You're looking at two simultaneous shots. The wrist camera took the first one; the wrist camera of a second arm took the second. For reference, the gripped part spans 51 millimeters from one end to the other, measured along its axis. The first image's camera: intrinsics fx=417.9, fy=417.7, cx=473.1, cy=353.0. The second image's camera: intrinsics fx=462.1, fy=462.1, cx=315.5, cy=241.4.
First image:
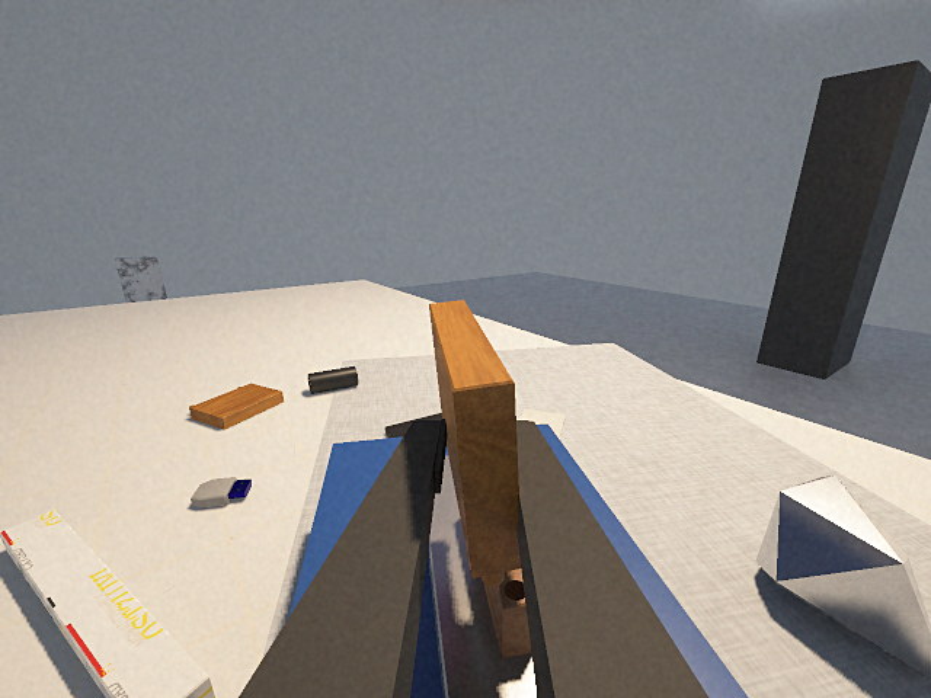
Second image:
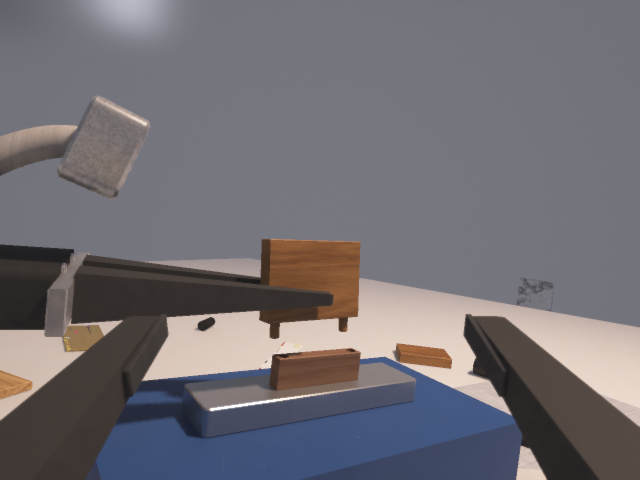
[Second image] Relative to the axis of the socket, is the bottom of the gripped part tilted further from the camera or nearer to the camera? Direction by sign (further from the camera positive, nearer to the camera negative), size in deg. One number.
-3
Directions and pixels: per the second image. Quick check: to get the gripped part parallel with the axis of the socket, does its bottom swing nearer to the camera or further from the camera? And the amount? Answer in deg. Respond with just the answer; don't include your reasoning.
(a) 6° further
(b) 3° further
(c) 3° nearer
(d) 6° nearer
b
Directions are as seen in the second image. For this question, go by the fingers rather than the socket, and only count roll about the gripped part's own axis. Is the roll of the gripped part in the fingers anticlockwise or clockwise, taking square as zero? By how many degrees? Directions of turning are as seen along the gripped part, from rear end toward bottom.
10° anticlockwise
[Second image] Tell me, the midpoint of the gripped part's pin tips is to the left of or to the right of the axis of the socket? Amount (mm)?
6 mm left
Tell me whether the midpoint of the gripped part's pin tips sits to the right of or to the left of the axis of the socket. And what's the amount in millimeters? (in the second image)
6 mm left
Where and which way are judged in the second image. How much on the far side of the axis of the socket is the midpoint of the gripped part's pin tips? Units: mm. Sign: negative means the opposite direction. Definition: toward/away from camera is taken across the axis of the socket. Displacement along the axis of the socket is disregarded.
3
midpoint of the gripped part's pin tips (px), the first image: [476, 509]
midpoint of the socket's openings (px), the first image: [494, 525]
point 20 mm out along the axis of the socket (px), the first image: [496, 466]
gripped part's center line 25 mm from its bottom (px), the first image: [469, 431]
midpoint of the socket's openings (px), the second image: [318, 353]
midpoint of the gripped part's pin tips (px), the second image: [310, 334]
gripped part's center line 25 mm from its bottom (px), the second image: [311, 288]
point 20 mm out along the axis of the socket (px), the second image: [322, 316]
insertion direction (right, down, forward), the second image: [-0.11, 0.99, 0.05]
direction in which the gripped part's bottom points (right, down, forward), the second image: [-0.03, 1.00, 0.00]
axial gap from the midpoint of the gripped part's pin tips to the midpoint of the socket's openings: 9 mm
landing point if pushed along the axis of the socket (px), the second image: [308, 350]
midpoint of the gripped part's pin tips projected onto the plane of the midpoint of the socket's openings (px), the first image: [476, 535]
